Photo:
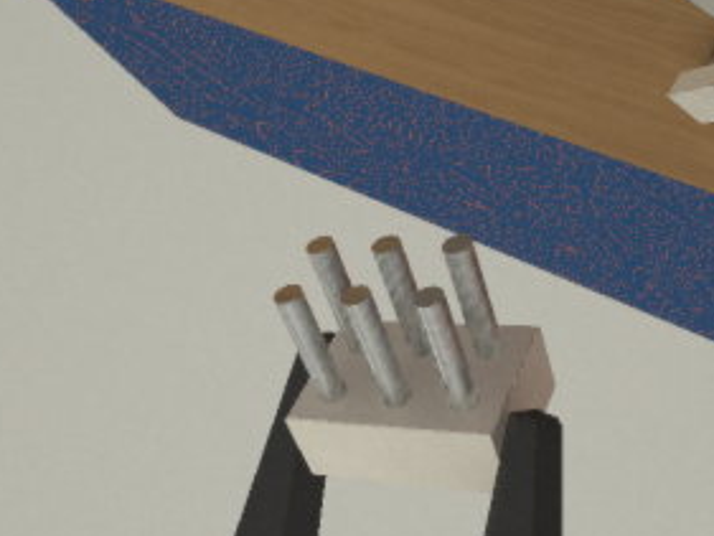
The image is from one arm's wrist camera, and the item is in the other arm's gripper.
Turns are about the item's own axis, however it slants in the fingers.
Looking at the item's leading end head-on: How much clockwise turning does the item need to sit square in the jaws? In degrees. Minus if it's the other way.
19
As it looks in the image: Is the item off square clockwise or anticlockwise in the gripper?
Anticlockwise
